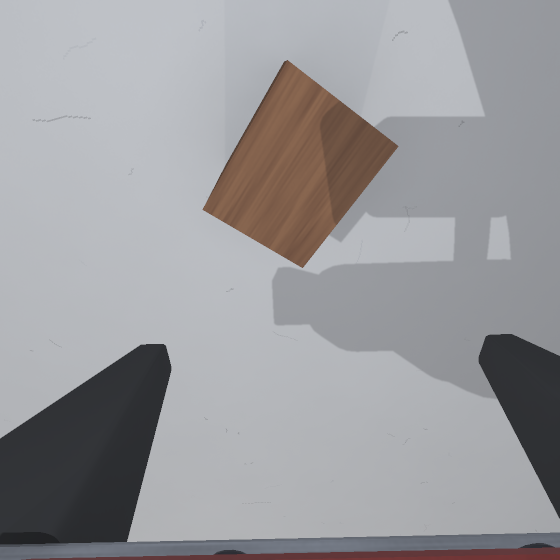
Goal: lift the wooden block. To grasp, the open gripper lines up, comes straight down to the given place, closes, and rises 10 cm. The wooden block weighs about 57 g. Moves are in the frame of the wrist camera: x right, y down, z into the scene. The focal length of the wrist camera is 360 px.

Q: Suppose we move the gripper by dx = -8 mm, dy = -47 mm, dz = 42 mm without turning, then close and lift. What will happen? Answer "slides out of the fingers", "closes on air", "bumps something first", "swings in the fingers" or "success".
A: success

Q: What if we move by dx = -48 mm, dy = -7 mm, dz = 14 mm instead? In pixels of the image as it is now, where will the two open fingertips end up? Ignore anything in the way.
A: [23, 322] and [293, 314]

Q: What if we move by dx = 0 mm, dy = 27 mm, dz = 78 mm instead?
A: [219, 378] and [389, 373]

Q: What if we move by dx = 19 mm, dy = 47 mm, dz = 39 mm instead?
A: [251, 459] and [472, 454]

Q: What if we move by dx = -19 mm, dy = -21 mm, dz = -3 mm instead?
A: [89, 276] and [411, 266]

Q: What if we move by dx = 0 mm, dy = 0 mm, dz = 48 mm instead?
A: [206, 330] and [413, 324]

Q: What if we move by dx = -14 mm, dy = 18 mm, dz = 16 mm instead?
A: [138, 403] and [404, 396]
